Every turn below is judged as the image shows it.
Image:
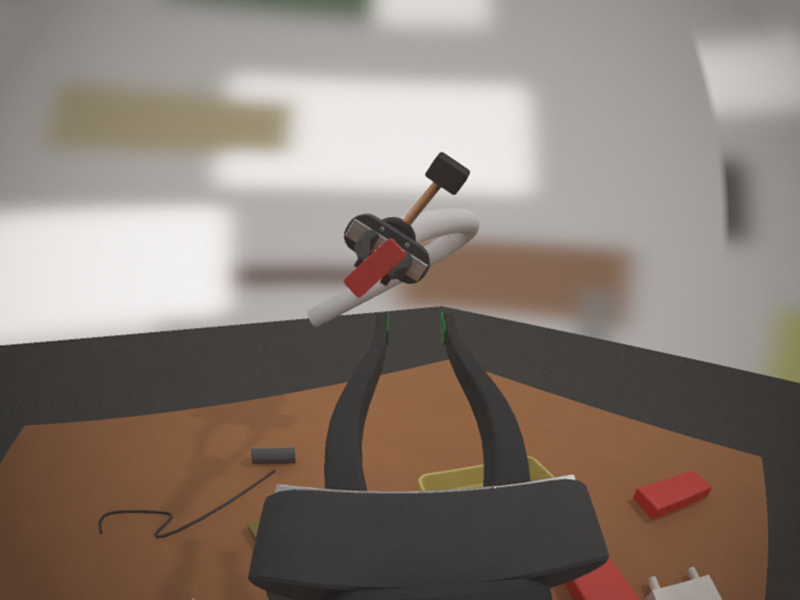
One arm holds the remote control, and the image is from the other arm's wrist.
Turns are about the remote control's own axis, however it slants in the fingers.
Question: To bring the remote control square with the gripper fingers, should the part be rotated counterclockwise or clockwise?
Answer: counterclockwise
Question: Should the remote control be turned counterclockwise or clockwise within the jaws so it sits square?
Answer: counterclockwise
